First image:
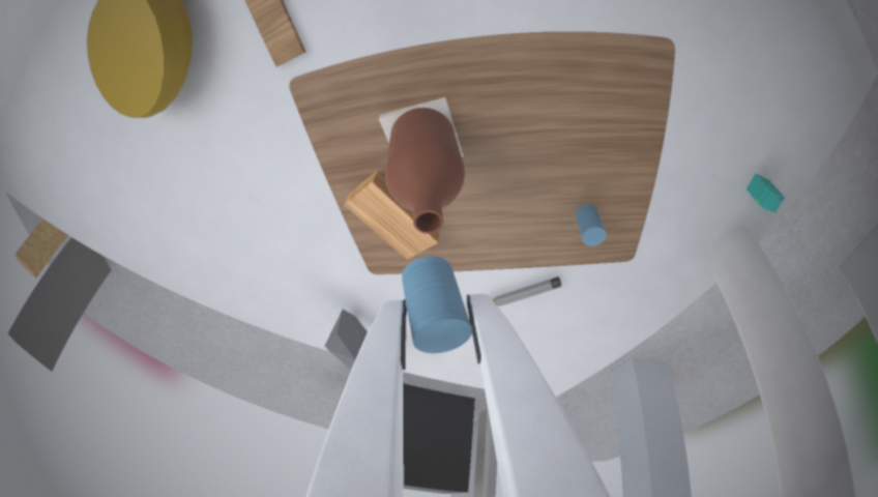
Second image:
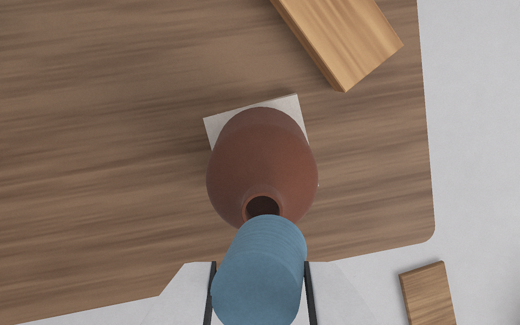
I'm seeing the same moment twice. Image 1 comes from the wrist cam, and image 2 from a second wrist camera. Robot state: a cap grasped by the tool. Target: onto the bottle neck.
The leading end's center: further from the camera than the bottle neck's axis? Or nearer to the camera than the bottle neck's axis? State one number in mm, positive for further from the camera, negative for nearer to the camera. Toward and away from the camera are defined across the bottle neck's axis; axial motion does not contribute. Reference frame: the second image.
0.1
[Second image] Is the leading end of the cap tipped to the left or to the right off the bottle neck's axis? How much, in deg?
Right, 8 degrees
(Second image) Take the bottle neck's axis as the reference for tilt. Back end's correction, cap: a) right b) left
a
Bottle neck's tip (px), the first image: x=428, y=222
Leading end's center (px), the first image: x=427, y=274
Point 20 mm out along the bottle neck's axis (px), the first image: x=430, y=253
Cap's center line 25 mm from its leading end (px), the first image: x=441, y=330
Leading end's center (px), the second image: x=269, y=249
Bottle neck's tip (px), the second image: x=262, y=212
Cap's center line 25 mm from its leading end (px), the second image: x=256, y=291
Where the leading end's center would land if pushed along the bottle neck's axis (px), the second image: x=268, y=212
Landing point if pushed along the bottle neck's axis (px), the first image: x=424, y=222
